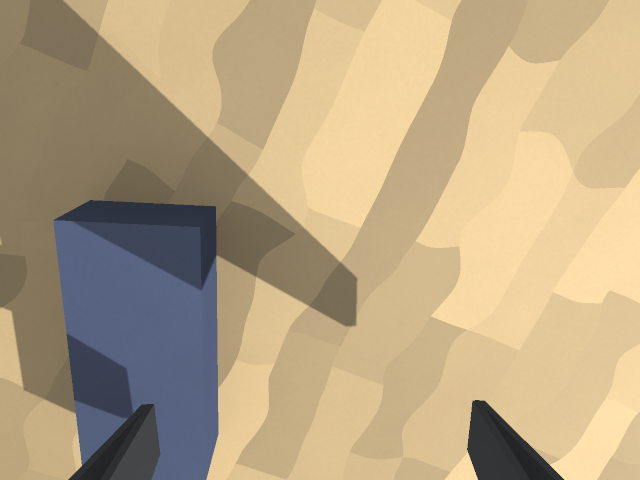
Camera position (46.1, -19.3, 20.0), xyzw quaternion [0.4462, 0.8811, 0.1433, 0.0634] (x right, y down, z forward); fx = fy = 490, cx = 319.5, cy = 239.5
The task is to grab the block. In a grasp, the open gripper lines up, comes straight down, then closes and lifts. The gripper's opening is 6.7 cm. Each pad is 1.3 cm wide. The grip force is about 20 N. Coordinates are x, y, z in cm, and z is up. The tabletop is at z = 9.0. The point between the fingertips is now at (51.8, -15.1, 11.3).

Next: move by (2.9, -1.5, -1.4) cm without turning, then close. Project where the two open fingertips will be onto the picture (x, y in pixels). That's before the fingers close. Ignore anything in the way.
(59, 441) and (329, 437)

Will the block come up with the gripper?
Yes.
